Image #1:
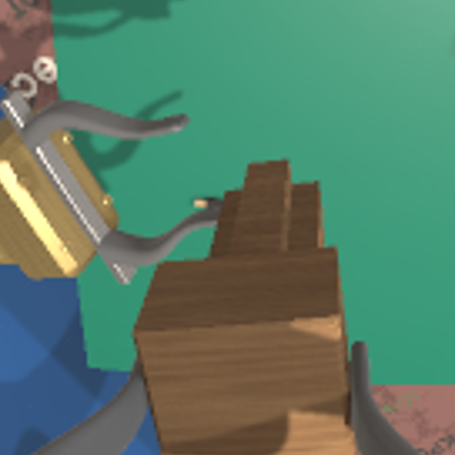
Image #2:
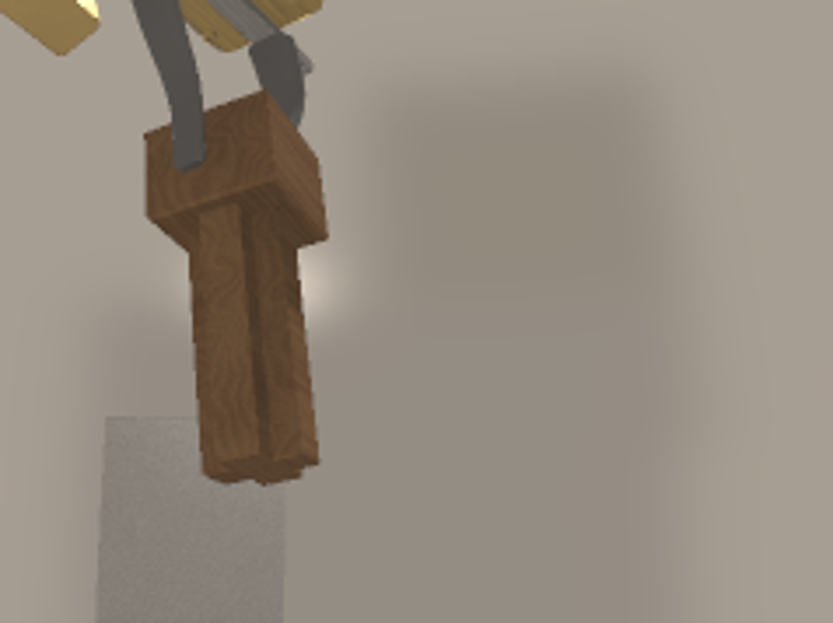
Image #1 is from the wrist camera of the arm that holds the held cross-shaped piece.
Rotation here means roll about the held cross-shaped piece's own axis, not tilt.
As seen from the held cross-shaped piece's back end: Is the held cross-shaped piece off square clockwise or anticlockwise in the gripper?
Anticlockwise

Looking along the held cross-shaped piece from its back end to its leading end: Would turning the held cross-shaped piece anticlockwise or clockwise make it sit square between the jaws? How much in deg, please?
8° clockwise

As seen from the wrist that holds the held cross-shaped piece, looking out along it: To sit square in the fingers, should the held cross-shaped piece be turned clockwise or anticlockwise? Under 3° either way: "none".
Clockwise

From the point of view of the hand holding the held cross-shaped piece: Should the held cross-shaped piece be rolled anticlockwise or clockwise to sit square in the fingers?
Clockwise

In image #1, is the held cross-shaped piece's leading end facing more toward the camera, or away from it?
Away
